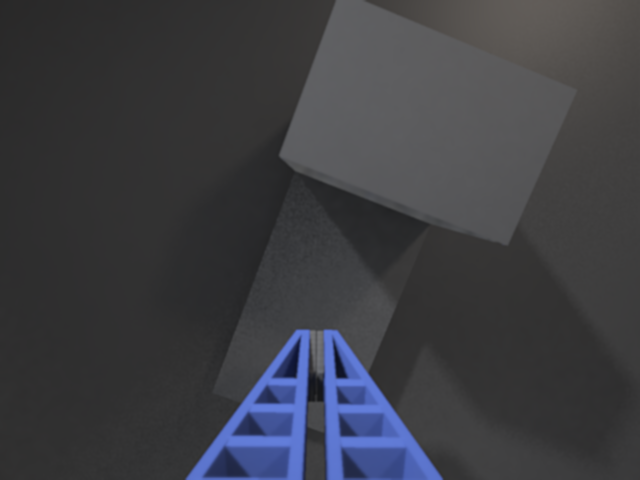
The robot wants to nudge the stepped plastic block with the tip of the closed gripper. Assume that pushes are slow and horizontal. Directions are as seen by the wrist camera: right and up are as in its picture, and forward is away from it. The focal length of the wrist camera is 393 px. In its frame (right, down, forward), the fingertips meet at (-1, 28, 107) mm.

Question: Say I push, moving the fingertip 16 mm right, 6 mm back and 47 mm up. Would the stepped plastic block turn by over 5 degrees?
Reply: No.
